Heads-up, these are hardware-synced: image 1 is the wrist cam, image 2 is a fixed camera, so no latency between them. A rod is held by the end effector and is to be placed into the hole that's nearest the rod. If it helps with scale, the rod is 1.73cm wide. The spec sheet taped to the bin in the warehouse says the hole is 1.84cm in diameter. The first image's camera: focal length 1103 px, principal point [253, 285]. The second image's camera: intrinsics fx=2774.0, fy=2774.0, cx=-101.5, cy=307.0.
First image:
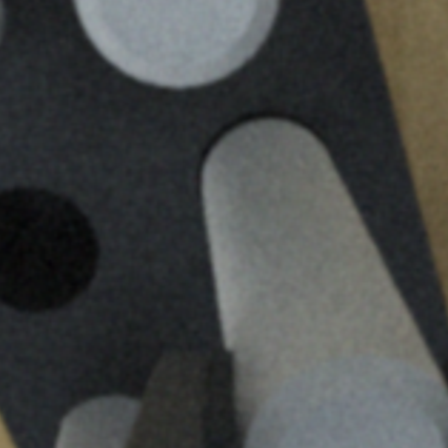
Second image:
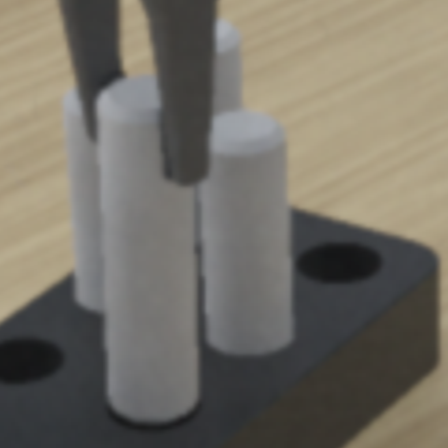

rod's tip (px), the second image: [153, 403]
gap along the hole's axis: 0.5 mm
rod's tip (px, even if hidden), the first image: [266, 178]
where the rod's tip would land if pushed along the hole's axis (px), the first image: [266, 177]
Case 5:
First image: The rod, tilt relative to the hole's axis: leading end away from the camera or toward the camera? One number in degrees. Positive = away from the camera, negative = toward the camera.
-1
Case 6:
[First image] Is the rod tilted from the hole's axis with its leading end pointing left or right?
left
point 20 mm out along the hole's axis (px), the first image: [275, 231]
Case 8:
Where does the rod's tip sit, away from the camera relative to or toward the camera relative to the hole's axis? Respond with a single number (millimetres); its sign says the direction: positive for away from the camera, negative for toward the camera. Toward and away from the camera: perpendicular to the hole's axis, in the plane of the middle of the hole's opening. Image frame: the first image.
0.0
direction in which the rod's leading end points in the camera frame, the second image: [0.07, 0.84, 0.53]
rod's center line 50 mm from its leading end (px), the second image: [147, 182]
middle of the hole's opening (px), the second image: [153, 406]
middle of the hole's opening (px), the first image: [266, 177]
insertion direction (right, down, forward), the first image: [-0.04, -0.40, 0.91]
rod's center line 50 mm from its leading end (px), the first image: [322, 353]
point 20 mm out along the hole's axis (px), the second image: [148, 317]
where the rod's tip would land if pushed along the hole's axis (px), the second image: [153, 406]
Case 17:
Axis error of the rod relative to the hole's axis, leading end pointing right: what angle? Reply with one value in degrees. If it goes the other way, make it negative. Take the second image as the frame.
-1
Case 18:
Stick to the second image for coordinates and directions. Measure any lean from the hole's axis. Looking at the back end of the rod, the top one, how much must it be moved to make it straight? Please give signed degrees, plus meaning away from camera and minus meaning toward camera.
+3°
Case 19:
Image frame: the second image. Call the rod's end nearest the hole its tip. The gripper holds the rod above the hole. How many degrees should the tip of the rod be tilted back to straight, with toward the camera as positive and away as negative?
+3°
